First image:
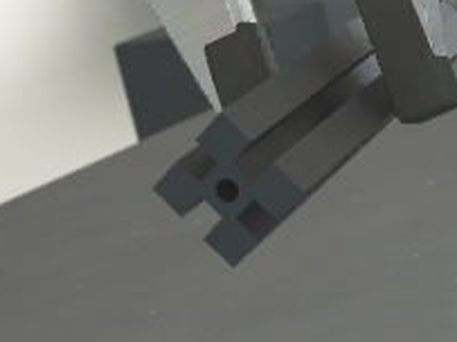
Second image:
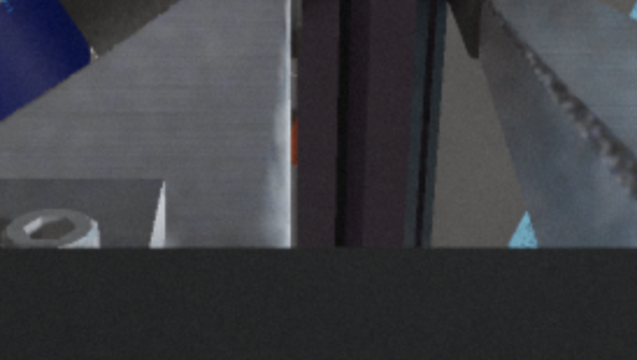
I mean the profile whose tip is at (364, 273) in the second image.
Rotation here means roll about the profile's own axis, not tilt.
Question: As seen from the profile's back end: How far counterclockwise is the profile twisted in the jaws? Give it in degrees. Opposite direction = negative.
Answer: -22
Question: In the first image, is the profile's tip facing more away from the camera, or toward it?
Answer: toward
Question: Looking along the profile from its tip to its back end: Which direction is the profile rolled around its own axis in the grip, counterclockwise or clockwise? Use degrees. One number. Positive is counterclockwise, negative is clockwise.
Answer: +22
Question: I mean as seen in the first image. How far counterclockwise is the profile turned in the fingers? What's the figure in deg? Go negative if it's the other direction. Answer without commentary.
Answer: +22
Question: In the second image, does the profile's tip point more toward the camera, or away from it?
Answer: away
